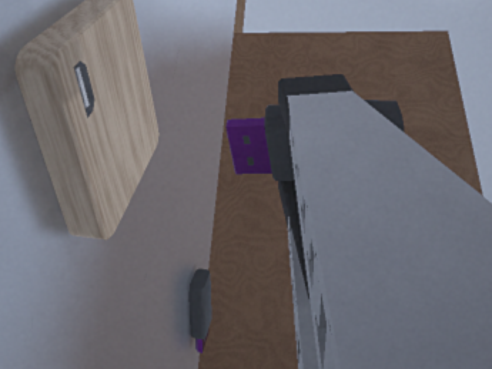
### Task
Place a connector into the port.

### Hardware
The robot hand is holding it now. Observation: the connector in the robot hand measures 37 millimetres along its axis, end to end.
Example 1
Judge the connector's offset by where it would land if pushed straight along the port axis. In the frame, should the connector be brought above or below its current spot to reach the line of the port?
Above
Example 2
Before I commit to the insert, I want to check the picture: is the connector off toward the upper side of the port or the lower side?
It's off toward the lower side in the picture.
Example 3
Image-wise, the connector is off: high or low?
Low
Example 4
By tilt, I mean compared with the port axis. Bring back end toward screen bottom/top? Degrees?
Toward screen bottom, 5°
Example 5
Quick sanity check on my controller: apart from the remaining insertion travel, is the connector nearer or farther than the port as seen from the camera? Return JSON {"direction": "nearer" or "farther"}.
{"direction": "farther"}
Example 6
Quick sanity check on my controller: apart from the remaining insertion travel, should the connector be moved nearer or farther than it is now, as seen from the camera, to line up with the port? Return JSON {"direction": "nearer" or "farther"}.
{"direction": "nearer"}
